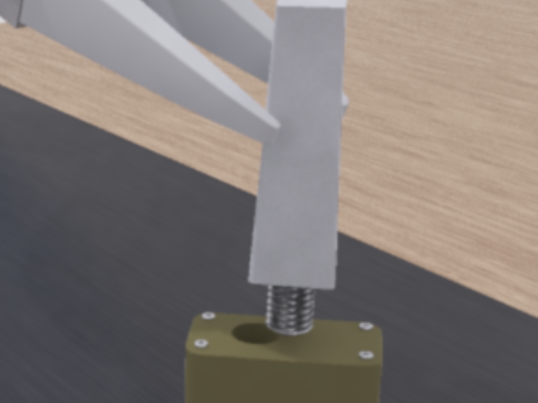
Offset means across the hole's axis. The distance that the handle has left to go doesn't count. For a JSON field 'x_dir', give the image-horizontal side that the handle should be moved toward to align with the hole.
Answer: left

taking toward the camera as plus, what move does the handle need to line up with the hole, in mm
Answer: -3.8 mm
